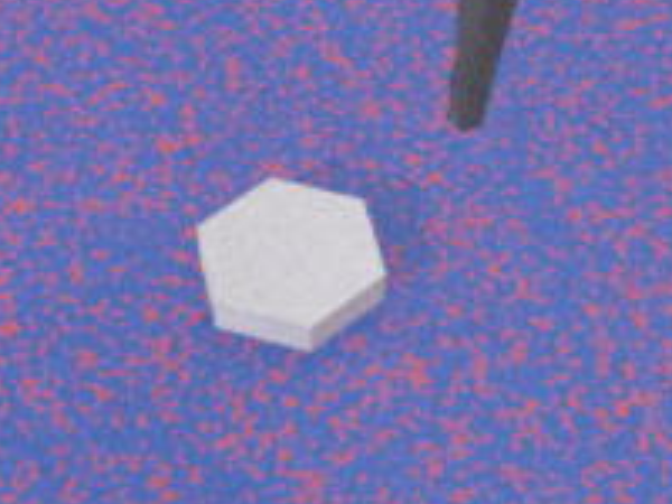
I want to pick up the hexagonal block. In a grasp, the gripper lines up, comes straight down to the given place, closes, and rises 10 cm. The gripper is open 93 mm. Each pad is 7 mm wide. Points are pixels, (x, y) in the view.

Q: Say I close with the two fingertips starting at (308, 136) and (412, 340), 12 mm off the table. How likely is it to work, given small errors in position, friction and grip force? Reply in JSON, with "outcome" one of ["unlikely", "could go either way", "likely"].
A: {"outcome": "could go either way"}
